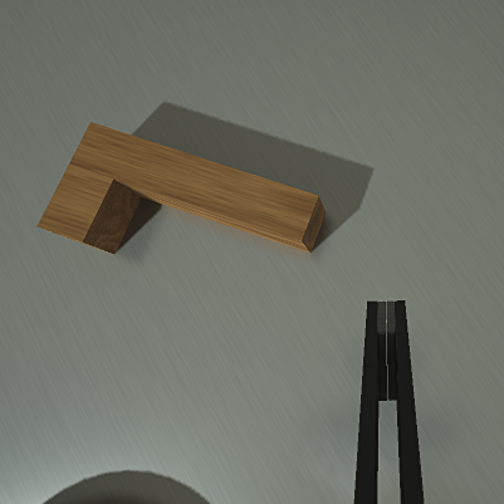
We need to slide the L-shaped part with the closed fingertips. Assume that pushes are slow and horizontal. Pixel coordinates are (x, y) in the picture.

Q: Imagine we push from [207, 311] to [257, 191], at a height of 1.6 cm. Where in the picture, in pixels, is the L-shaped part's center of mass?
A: [180, 194]

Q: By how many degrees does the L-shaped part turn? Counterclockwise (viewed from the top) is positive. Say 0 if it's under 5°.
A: 23
